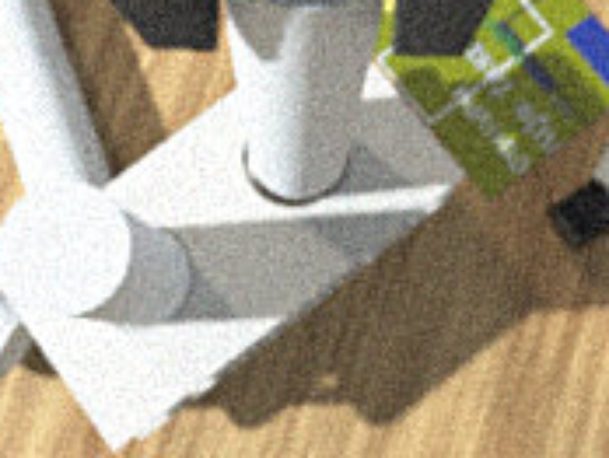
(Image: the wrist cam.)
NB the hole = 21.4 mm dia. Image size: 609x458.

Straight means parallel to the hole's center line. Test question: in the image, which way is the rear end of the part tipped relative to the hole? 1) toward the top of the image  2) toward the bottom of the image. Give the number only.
1
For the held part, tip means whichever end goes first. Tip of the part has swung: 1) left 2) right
1
